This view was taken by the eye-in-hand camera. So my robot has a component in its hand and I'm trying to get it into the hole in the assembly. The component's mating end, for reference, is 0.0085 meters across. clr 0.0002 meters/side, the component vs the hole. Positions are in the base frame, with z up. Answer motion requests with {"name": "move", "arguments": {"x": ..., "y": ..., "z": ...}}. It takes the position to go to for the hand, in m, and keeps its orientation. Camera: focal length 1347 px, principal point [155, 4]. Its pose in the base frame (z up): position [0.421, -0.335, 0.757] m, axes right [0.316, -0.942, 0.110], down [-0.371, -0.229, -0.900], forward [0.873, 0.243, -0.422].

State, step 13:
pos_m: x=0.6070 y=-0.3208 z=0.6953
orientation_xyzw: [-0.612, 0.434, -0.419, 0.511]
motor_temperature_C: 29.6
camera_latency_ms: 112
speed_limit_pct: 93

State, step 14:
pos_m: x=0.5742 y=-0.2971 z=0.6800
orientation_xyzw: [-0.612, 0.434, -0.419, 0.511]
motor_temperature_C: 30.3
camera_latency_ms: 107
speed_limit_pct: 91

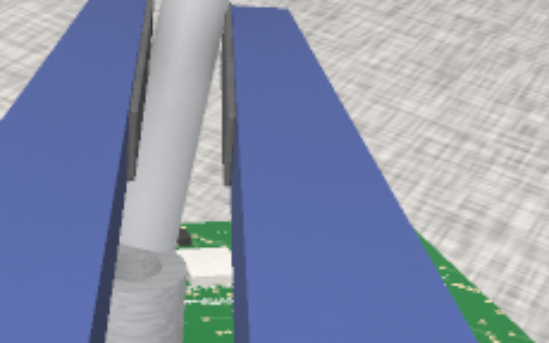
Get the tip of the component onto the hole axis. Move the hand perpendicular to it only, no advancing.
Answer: {"name": "move", "arguments": {"x": 0.5706, "y": -0.2963, "z": 0.6805}}
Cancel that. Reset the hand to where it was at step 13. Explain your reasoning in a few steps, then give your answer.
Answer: Now at x=0.5742 y=-0.2971 z=0.6800
Move by x=0.0328 y=-0.0237 z=0.0153
x: 0.5742 + 0.0328 = 0.6070
y: -0.2971 - 0.0237 = -0.3208
z: 0.6800 + 0.0153 = 0.6953
Answer: {"name": "move", "arguments": {"x": 0.6070, "y": -0.3208, "z": 0.6953}}
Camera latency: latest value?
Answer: 107 ms
